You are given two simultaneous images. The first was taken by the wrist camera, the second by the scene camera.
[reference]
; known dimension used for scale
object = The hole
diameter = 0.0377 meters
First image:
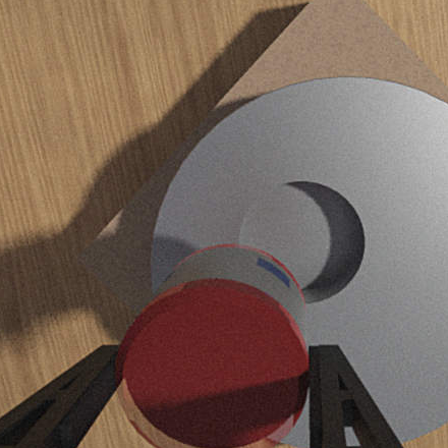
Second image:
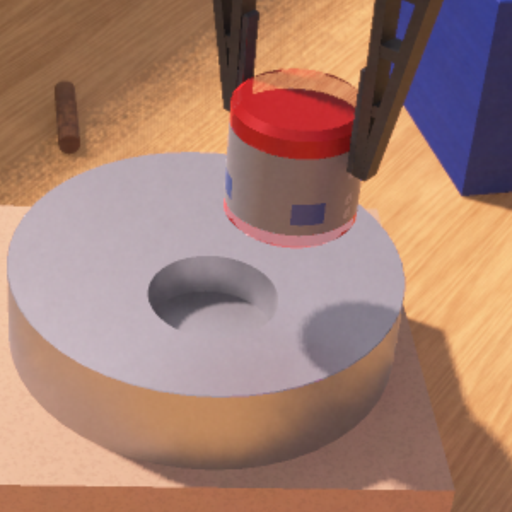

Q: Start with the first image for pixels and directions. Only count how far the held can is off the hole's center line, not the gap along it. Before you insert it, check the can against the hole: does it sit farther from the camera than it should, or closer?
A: Farther
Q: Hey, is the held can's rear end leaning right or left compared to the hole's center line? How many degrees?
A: Right, 1 deg
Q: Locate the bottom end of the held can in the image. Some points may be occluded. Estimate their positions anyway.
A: (232, 312)
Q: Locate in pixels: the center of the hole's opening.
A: (302, 243)
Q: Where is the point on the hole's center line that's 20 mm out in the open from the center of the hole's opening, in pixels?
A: (301, 261)
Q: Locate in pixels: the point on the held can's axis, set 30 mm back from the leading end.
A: (215, 369)
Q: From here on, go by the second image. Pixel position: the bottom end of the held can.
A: (289, 213)
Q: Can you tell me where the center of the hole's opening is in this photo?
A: (212, 295)
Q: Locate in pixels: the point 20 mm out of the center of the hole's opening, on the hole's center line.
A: (217, 240)
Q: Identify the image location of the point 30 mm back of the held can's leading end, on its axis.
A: (298, 119)
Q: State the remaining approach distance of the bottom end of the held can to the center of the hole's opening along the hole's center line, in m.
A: 0.033 m
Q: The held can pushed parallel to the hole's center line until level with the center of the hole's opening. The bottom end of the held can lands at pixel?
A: (278, 308)
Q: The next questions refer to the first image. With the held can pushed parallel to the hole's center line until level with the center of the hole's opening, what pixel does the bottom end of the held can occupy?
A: (246, 274)
